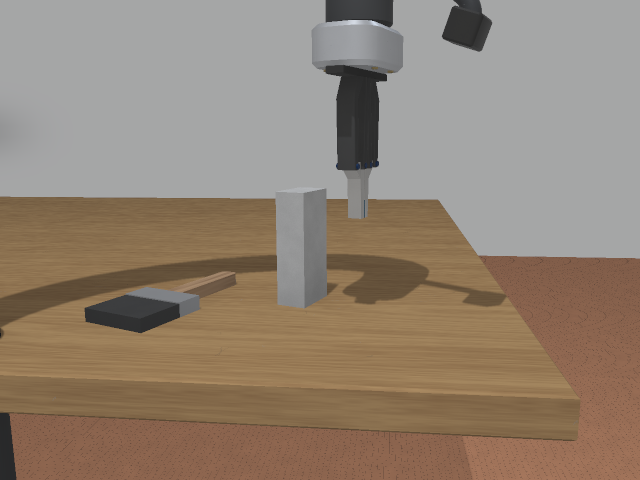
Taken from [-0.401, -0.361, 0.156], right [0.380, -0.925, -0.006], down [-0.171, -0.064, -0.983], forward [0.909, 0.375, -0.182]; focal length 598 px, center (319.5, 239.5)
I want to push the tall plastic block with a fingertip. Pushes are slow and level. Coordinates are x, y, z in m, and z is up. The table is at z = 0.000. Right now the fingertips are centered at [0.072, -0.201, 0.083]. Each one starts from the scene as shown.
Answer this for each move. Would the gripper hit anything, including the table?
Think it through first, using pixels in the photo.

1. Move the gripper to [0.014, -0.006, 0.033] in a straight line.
Path of the gripper's tip: [357, 217] to [129, 271]
Height above the table: 0.083 m to 0.033 m
After 0.043 m, a finger hits the tall plastic block at [303, 193].
Answer: Yes.

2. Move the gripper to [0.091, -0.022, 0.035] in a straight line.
Path of the gripper's tip: [357, 217] to [193, 253]
Height above the table: 0.083 m to 0.035 m
After 0.040 m, a finger hits the tall plastic block at [307, 192].
Answer: Yes.

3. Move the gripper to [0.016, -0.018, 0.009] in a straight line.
Path of the gripper's tip: [357, 217] to [142, 297]
Height above the table: 0.083 m to 0.009 m
After 0.045 m, a finger hits the tall plastic block at [309, 191].
Answer: Yes.
